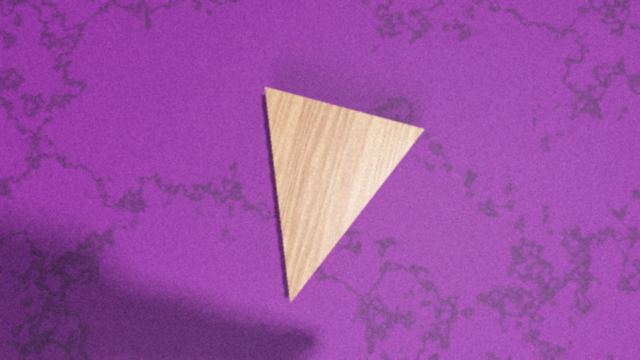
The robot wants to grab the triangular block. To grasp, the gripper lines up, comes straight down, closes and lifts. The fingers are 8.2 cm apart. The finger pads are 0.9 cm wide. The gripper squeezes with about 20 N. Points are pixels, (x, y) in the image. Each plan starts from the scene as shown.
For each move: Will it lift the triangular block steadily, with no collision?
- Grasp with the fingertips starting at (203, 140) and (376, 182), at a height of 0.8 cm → No.
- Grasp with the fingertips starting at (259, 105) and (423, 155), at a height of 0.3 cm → Yes.
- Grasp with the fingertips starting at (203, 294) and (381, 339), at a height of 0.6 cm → No.
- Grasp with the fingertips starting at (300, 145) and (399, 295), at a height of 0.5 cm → No.
